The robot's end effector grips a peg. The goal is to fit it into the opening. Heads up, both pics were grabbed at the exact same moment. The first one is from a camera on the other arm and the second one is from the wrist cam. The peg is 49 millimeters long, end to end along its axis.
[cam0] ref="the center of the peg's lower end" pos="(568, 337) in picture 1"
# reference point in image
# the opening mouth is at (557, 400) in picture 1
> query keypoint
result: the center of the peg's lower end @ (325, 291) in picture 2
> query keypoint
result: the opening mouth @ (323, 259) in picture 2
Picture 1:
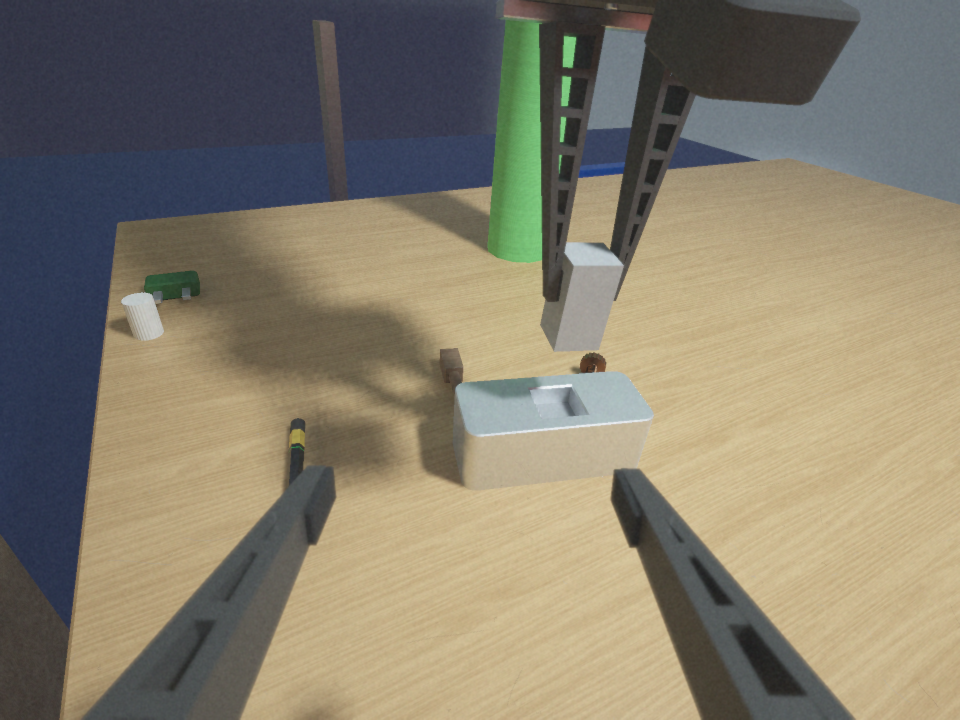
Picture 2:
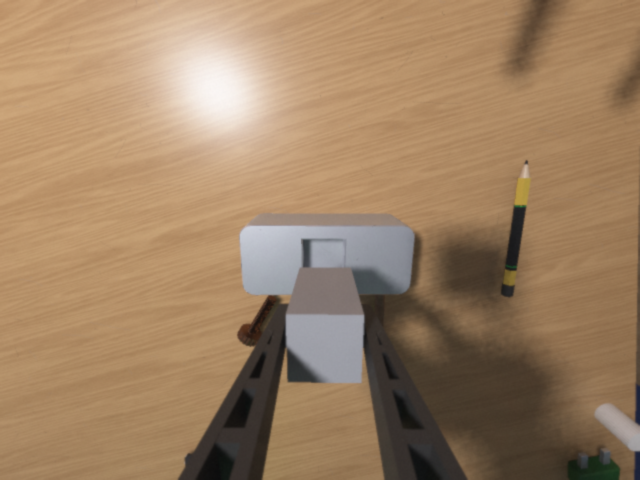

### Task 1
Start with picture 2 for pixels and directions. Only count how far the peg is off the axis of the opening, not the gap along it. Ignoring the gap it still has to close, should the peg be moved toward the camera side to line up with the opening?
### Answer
Yes
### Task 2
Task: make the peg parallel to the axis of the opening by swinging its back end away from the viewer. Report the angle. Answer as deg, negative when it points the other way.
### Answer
3
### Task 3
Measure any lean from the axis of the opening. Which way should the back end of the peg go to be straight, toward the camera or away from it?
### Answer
Away from the camera, by 3°.
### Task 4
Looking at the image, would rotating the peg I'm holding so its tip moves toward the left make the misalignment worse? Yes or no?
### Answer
No
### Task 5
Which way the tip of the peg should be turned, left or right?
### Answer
It should be turned to the left.
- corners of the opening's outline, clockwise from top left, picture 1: (529, 388), (571, 385), (587, 413), (542, 417)
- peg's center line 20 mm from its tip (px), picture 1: (576, 305)
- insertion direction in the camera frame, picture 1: [-0.06, 0.83, 0.56]
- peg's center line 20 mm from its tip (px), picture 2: (324, 309)
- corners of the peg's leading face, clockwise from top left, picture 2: (299, 267), (350, 267), (349, 314), (300, 314)
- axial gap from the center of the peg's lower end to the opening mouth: 42.4 mm
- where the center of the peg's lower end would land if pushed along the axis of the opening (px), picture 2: (323, 262)
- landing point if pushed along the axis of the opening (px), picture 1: (557, 398)
